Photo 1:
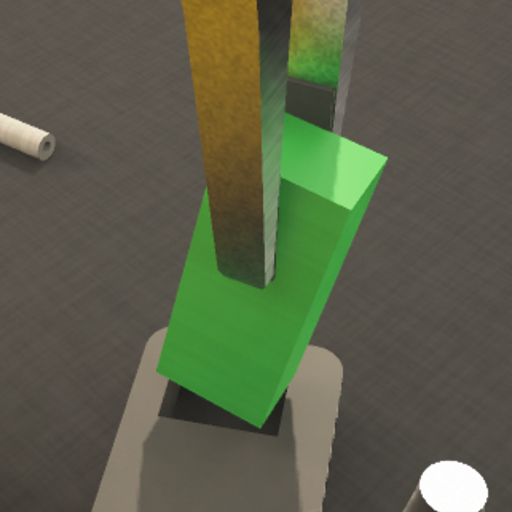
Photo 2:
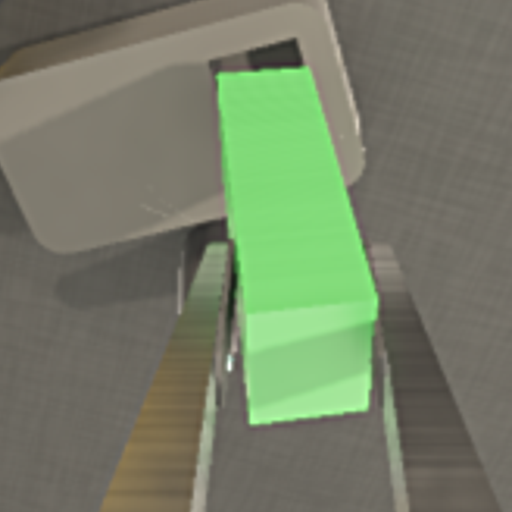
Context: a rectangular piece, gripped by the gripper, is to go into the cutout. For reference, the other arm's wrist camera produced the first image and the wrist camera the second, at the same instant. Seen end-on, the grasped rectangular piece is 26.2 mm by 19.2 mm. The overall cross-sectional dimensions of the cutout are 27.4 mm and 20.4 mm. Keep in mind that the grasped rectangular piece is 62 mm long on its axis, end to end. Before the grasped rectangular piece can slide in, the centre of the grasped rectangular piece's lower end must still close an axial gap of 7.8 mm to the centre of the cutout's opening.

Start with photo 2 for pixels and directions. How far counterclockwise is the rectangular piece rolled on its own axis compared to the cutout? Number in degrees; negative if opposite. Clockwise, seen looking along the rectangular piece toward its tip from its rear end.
-15

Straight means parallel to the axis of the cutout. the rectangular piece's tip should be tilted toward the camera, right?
no

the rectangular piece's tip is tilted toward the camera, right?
yes

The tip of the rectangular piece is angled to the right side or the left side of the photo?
It is angled to the left side.

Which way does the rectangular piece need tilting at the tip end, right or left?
Right
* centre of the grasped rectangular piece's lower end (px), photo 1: [226, 373]
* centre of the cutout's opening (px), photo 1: [225, 390]
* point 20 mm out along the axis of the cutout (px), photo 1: [225, 334]
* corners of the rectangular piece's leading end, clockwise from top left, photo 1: [194, 322], [294, 374], [260, 428], [155, 371]
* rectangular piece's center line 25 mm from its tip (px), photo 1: [253, 295]
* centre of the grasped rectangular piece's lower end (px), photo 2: [264, 121]
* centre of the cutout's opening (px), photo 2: [269, 104]
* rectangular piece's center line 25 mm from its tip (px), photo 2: [279, 200]
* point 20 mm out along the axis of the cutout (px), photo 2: [266, 146]
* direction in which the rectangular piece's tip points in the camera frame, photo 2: [-0.14, -0.55, 0.83]
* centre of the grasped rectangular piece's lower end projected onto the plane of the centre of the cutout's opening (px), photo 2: [265, 106]
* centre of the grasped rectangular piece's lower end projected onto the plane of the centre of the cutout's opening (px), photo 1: [226, 394]

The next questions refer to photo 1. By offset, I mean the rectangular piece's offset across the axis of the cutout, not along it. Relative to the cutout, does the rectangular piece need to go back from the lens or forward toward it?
Back from the lens, 1 mm.

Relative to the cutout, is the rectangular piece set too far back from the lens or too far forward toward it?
Too far forward toward the lens, 1 mm.
